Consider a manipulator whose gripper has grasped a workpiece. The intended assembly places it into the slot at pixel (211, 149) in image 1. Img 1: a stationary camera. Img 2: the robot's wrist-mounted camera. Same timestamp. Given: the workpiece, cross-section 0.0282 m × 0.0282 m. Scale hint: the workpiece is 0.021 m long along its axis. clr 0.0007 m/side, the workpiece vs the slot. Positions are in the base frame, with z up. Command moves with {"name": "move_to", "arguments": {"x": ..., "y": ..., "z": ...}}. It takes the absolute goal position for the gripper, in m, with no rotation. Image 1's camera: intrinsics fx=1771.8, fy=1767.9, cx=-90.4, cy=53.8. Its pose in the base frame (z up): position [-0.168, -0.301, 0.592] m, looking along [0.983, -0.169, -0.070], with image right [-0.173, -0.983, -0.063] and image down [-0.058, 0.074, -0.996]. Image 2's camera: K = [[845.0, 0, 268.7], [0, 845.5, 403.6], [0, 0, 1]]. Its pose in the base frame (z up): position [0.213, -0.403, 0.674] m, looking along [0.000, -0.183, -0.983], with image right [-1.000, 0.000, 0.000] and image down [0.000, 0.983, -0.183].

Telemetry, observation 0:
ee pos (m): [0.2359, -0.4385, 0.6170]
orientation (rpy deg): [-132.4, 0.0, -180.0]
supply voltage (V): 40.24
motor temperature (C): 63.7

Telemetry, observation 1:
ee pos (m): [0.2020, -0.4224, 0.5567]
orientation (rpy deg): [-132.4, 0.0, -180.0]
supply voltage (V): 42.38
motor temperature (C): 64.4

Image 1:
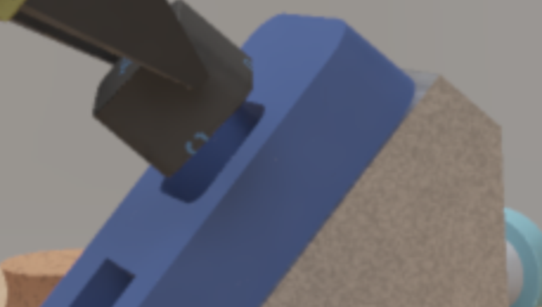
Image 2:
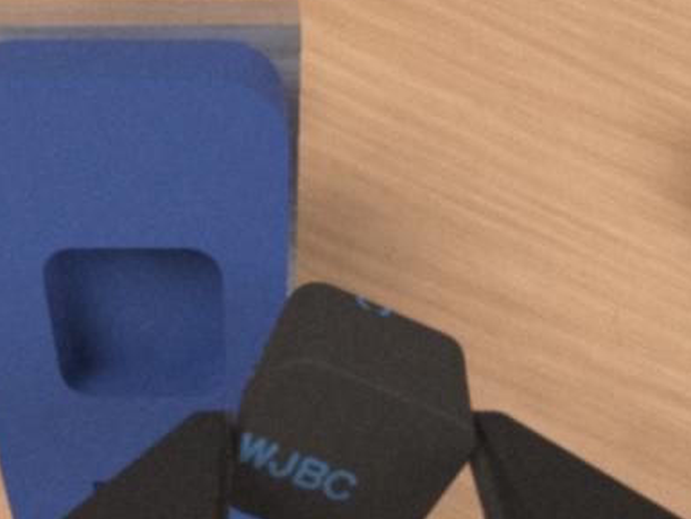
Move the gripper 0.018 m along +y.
{"name": "move_to", "arguments": {"x": 0.2020, "y": -0.4044, "z": 0.5567}}
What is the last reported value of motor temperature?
64.4 C
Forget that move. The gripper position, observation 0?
[0.2359, -0.4385, 0.6170]
